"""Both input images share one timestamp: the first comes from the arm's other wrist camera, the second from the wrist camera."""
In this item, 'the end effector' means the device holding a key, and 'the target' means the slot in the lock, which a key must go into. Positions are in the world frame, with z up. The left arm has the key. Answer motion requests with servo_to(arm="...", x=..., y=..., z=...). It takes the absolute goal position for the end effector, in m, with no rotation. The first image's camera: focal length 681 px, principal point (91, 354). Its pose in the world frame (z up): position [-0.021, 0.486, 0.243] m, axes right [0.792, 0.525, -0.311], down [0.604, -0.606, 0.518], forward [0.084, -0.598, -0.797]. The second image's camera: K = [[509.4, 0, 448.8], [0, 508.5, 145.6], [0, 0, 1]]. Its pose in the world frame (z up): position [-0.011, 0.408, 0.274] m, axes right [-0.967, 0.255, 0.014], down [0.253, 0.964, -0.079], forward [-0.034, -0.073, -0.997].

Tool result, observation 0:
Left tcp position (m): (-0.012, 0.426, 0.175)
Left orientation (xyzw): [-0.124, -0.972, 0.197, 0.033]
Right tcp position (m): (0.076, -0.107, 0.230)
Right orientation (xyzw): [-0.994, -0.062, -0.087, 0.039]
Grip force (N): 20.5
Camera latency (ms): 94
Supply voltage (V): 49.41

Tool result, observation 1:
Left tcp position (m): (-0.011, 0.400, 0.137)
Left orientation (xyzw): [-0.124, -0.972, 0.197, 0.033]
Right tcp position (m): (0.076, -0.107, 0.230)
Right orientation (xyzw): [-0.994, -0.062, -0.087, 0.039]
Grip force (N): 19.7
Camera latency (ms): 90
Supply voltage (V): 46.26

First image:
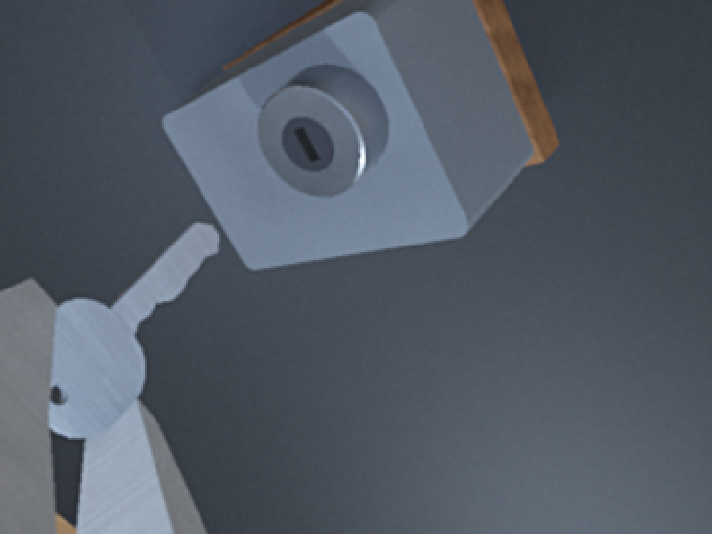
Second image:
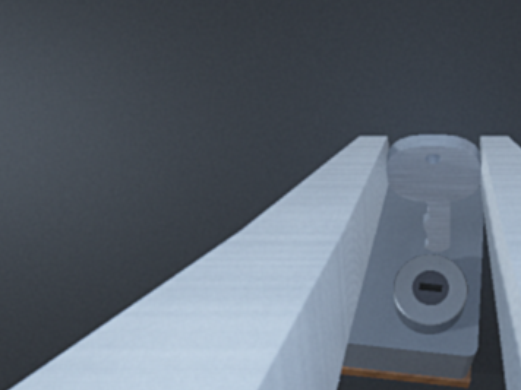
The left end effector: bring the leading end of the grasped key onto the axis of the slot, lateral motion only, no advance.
servo_to(arm="left", x=-0.011, y=0.398, z=0.135)

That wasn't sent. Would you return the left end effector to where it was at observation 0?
servo_to(arm="left", x=-0.012, y=0.426, z=0.175)

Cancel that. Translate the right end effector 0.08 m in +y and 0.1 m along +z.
servo_to(arm="right", x=0.076, y=-0.027, z=0.330)
